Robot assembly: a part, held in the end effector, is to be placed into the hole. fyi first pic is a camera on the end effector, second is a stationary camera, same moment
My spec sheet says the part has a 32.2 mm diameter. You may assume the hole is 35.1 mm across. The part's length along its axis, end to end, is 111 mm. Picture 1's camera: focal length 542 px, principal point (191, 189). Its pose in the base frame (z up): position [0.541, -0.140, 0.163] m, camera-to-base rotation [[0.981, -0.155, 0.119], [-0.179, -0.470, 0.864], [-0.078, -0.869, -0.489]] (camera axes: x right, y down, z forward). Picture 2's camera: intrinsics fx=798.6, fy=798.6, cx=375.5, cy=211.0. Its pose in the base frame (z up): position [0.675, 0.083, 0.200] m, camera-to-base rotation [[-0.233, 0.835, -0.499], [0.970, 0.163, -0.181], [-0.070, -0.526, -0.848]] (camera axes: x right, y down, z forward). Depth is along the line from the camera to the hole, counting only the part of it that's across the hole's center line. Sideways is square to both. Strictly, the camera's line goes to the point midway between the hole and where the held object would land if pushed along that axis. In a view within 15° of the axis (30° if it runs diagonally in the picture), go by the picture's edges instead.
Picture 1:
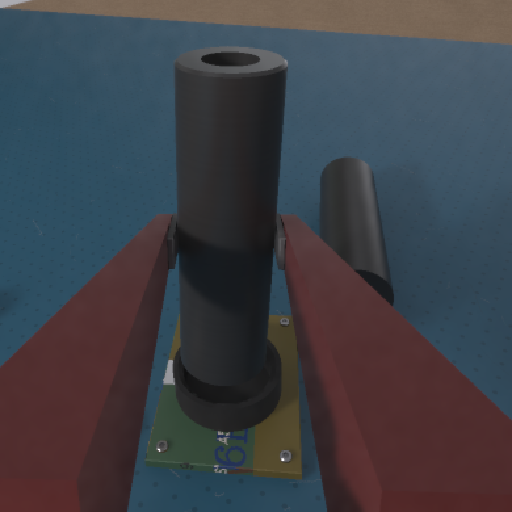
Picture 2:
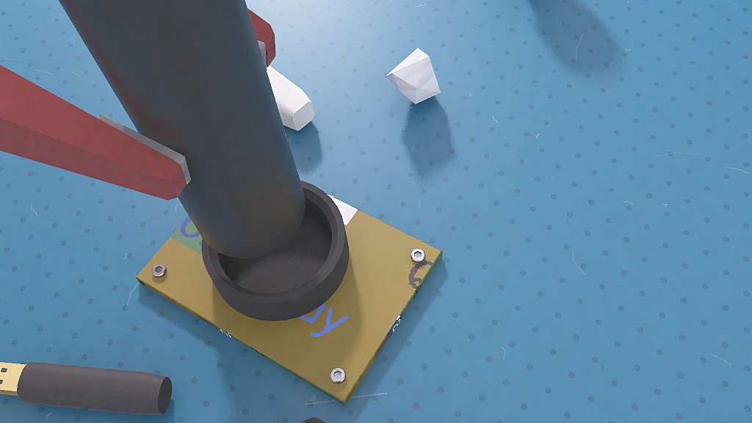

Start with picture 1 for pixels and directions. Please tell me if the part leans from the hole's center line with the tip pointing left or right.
Left
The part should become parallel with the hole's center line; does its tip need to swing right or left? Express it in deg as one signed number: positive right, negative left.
4
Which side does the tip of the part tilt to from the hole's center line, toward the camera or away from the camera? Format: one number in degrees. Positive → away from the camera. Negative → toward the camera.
-2
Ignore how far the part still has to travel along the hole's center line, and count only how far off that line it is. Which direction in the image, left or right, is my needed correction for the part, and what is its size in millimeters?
Right, 1.1 mm
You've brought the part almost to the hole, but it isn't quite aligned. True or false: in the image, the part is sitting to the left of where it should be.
True
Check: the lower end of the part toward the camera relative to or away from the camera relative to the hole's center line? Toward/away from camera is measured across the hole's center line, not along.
Toward
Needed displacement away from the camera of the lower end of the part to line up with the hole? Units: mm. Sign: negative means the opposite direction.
5.7
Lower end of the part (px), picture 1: (223, 352)
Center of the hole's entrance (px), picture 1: (226, 363)
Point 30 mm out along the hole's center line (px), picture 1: (222, 306)
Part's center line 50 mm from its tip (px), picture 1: (225, 241)
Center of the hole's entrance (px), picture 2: (273, 237)
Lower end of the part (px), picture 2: (250, 207)
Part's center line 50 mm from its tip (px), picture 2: (205, 108)
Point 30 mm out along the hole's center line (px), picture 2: (253, 181)
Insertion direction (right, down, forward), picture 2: [0.07, 0.53, 0.85]
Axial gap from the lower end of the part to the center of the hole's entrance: 12.0 mm
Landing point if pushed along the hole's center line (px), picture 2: (258, 228)
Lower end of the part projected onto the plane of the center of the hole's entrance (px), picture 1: (224, 375)
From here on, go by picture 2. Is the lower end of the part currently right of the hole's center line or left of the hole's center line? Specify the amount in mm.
Left, 3.2 mm
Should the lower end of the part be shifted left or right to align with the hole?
Right
